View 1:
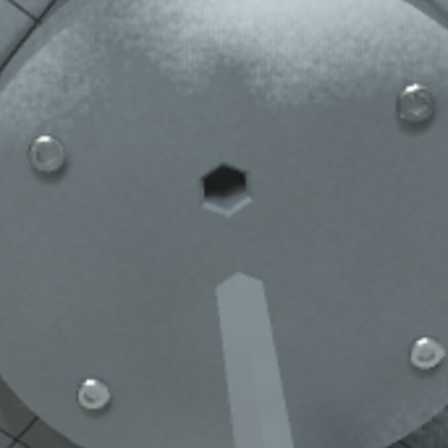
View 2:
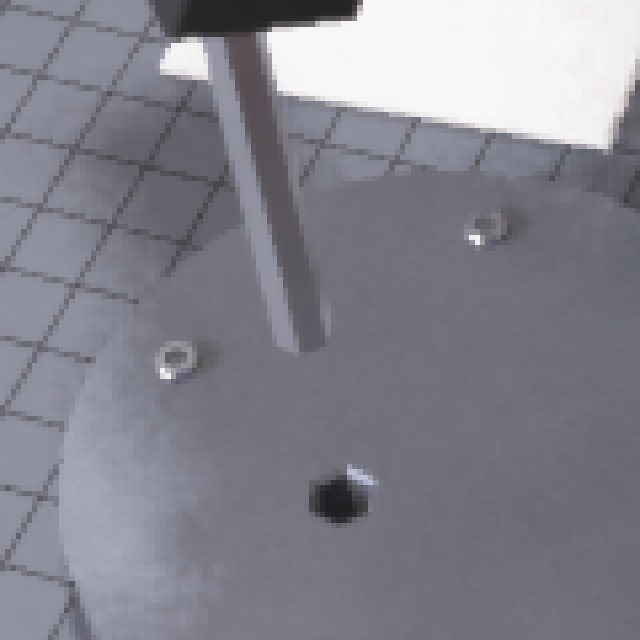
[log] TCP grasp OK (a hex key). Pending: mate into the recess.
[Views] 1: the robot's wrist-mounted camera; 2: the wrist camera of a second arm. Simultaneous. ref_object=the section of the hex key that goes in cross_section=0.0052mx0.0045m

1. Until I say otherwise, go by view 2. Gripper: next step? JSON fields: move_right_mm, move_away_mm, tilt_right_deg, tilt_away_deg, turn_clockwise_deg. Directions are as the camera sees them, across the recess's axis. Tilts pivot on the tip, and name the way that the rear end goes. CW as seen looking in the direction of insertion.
{"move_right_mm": 0.0, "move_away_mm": 0.2, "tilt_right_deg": 0, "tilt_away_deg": 0, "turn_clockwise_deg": 0}
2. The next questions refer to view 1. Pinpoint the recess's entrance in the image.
(225, 189)
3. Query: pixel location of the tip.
(240, 294)
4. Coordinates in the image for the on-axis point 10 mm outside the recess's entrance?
(231, 228)
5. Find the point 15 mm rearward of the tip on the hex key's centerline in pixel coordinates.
(253, 378)
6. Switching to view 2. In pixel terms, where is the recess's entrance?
(342, 495)
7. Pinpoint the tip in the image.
(304, 334)
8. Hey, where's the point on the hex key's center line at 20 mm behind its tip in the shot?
(268, 185)
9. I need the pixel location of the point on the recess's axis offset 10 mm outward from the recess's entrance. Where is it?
(327, 431)
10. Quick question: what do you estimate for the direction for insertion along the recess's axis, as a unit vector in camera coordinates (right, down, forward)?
[0.06, 0.63, 0.78]
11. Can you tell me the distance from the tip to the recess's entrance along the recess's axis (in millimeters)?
24
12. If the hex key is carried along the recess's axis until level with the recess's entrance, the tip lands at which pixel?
(343, 497)
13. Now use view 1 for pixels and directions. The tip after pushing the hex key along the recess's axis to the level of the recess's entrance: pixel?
(223, 190)
